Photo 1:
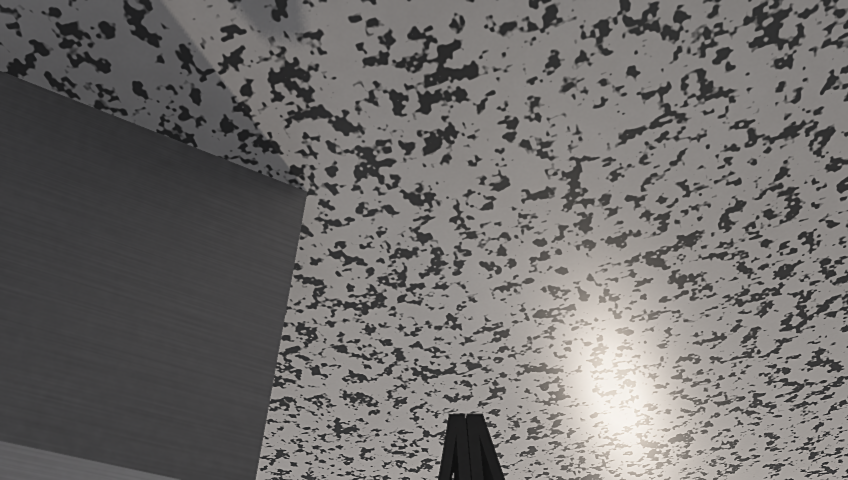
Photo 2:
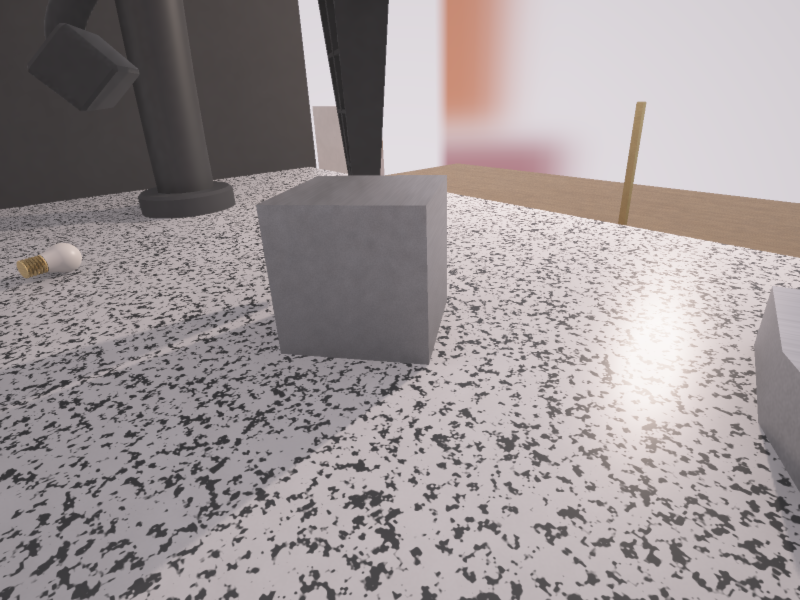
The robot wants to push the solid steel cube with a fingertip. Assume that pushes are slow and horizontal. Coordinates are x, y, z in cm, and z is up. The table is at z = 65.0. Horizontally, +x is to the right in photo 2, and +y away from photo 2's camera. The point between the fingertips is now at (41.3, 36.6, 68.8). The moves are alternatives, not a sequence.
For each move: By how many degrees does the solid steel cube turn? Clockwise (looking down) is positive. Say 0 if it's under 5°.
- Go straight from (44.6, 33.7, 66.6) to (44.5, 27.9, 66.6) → 49
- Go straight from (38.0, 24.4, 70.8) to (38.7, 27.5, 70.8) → 15
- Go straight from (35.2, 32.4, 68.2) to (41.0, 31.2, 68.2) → 25
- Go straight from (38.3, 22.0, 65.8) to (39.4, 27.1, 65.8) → 20
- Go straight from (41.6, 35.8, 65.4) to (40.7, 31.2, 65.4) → -23
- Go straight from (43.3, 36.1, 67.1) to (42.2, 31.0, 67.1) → 0
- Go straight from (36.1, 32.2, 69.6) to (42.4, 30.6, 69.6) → 35
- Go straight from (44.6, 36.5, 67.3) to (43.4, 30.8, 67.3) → 12
